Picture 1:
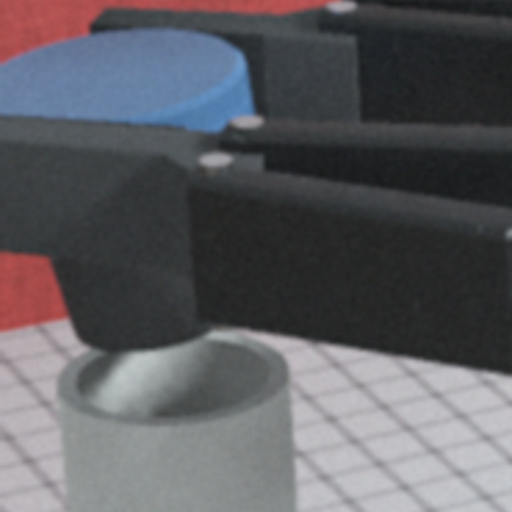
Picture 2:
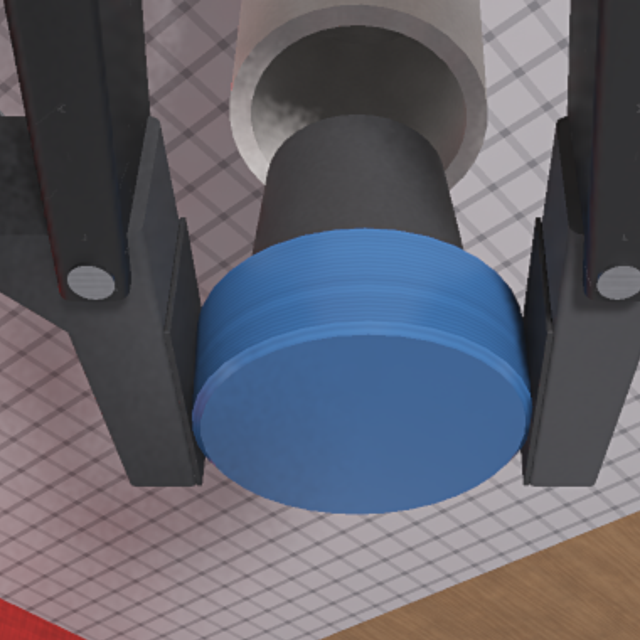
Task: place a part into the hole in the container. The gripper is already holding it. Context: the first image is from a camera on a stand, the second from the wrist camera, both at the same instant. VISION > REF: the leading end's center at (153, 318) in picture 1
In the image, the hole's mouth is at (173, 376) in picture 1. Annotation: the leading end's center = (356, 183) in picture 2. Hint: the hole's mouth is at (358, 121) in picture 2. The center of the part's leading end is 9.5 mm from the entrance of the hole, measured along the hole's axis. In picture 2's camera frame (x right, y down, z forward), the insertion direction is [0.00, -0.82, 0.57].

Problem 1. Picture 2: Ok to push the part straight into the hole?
No. Swing the part's rear end 2 degrees left and 5 degrees toward the camera, pivoting on its leading end. Shift the part 2.7 mm toward the camera. Then slide it straight in.
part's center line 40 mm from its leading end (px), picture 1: (108, 77)
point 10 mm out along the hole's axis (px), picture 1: (169, 317)
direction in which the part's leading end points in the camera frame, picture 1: [0.05, 0.89, 0.45]
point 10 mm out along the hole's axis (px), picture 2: (357, 169)
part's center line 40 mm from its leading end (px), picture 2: (363, 431)
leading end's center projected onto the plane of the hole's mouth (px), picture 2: (357, 138)
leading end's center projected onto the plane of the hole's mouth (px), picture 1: (157, 374)
